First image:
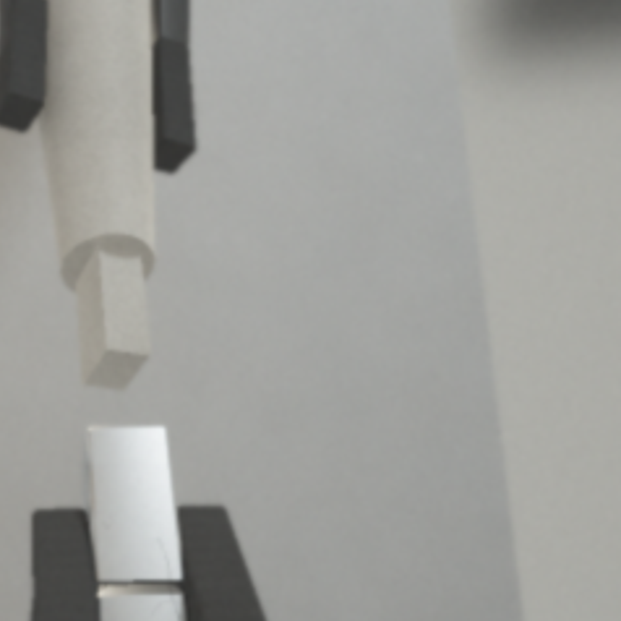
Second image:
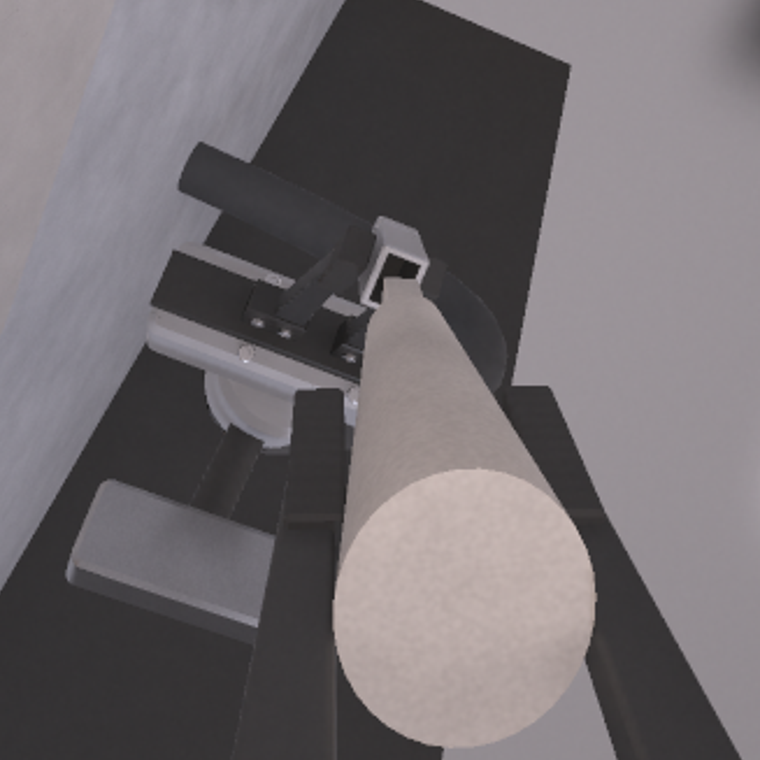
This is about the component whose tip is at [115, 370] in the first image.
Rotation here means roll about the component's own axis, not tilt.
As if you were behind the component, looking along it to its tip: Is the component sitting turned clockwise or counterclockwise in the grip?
clockwise
